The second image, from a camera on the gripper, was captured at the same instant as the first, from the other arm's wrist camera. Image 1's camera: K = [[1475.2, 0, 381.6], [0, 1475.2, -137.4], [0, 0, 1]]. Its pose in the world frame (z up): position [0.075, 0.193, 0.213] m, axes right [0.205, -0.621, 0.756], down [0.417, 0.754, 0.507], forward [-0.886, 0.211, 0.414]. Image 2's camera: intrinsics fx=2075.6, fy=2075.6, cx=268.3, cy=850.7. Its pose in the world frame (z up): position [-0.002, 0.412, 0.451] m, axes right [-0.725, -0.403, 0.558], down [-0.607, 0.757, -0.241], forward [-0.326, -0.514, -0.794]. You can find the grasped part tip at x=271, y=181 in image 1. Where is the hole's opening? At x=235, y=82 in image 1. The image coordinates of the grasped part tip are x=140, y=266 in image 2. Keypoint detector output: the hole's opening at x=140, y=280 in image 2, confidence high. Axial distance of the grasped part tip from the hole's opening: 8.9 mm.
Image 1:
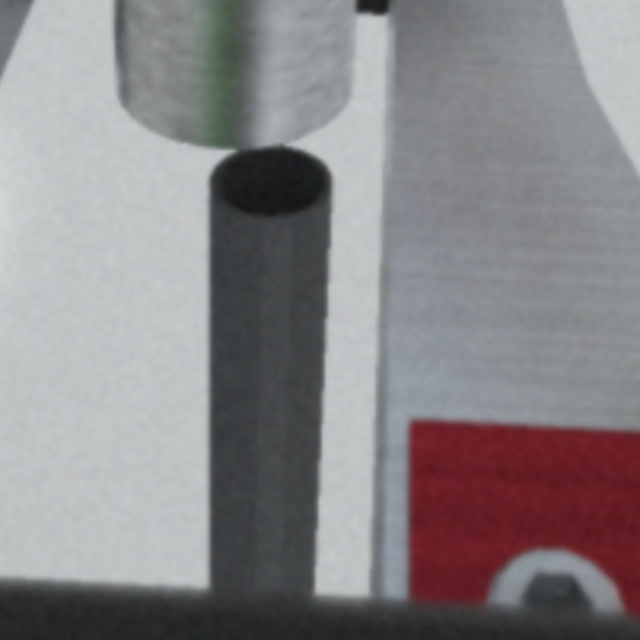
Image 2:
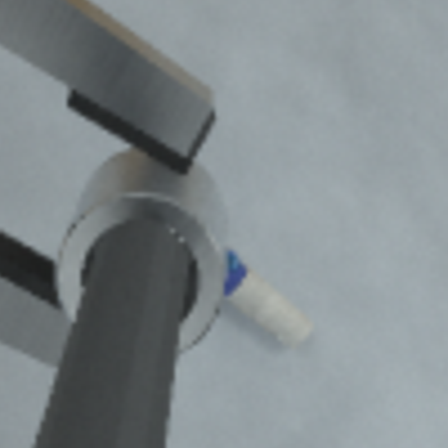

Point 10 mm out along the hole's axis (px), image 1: x=234, y=180
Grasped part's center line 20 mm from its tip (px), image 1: x=266, y=360
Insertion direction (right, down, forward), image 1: [0.05, -0.91, -0.42]
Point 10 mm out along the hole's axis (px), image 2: x=136, y=299
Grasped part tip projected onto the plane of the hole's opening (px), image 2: x=144, y=250
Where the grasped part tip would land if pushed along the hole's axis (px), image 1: x=273, y=93

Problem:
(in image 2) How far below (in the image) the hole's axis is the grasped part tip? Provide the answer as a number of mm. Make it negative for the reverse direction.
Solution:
-3.5

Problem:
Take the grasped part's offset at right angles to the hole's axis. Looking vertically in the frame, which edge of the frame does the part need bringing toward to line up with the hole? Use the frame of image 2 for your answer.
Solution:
The bottom edge

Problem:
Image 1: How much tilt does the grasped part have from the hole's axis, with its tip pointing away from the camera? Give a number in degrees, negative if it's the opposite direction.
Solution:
0
